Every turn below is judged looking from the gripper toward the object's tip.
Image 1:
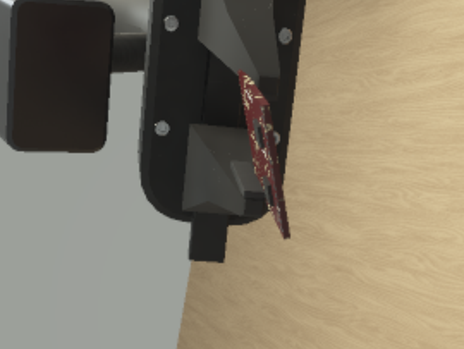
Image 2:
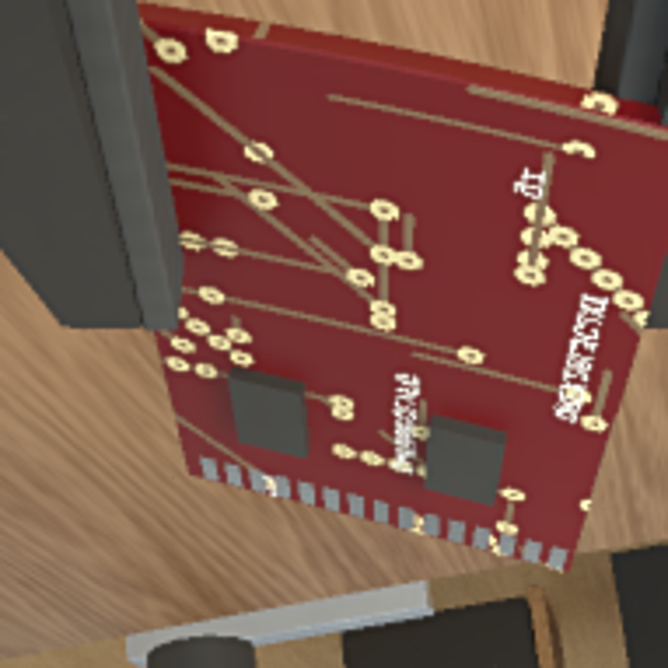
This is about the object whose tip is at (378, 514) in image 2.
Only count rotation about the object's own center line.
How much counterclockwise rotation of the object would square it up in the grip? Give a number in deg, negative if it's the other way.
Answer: 16
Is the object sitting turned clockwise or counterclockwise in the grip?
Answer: Clockwise
